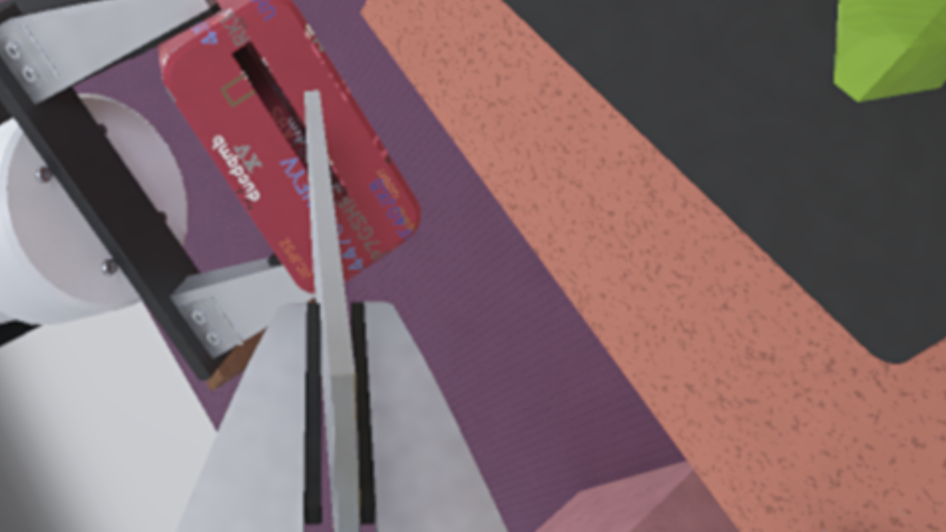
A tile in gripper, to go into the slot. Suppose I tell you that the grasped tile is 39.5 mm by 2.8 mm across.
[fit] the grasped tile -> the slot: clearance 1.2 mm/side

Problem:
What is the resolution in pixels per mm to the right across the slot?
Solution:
4.4
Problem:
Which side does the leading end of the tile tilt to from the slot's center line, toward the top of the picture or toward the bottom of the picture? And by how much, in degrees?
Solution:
15° up
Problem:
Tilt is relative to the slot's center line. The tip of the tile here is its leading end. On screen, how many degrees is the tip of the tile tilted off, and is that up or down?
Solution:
15°, up
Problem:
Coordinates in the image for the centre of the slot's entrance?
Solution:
(291, 125)
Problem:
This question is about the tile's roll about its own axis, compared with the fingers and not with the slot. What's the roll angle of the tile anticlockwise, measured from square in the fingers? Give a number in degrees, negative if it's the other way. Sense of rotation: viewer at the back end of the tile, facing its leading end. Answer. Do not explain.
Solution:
1
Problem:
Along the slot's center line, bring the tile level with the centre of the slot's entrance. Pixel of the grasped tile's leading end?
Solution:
(300, 161)
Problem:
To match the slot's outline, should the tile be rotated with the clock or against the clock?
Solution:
against
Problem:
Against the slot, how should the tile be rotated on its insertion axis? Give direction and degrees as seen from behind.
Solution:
Anticlockwise 28°
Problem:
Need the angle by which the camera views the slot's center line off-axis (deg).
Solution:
13
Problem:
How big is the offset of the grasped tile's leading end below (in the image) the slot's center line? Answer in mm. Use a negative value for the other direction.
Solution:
8.1
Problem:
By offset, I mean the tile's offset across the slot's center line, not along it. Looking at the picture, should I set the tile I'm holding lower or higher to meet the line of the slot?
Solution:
higher
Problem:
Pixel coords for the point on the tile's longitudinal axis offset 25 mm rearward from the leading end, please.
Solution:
(322, 245)
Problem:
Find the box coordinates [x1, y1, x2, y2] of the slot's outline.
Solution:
[231, 40, 349, 207]
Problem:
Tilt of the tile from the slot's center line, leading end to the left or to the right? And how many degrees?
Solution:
7° right
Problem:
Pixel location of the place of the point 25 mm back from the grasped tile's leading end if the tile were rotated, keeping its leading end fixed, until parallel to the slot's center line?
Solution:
(341, 211)
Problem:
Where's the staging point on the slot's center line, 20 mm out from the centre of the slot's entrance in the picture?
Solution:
(306, 141)
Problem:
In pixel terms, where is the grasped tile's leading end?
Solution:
(316, 180)
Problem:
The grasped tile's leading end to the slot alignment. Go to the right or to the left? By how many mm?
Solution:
2.0 mm left
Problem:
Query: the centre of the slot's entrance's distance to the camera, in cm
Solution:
20.8 cm
